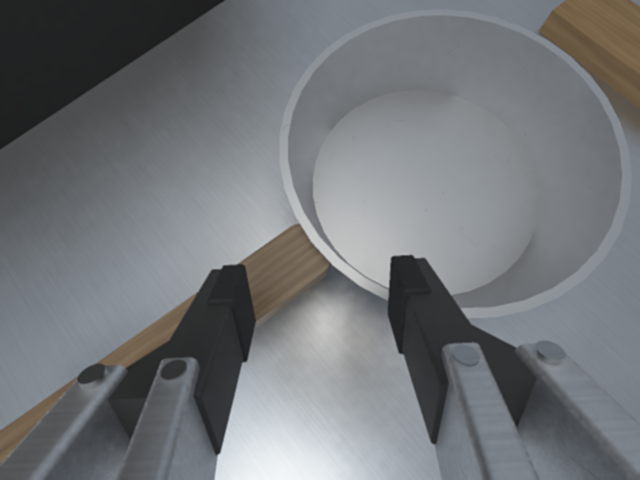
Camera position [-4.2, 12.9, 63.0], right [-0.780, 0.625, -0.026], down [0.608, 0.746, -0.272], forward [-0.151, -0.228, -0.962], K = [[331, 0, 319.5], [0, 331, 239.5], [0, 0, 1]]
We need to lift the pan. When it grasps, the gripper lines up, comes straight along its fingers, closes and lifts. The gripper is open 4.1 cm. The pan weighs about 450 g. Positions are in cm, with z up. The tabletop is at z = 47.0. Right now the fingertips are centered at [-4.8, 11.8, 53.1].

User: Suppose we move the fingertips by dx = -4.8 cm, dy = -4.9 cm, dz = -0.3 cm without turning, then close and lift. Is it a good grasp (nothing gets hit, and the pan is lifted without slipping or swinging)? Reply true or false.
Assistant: false

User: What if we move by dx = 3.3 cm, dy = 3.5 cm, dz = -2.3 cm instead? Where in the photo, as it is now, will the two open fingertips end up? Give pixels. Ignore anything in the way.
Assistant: [247, 451] and [372, 445]

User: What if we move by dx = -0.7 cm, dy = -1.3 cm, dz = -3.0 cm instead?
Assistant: [262, 266] and [365, 260]

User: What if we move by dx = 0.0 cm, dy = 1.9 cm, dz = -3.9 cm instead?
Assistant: [300, 341] and [402, 336]
